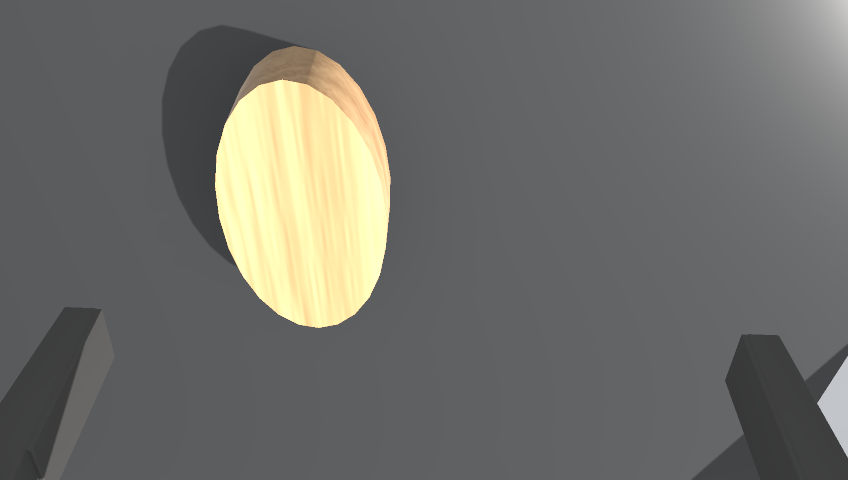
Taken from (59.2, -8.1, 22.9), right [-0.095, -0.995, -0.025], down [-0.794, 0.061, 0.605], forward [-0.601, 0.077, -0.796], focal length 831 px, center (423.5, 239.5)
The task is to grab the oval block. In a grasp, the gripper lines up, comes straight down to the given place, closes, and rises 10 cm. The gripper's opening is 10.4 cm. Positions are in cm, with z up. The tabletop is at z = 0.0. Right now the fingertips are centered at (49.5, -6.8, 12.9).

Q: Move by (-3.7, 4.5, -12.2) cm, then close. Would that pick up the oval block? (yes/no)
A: yes

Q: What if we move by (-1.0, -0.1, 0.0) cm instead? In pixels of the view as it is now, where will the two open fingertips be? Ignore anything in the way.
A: (135, 372) and (734, 396)
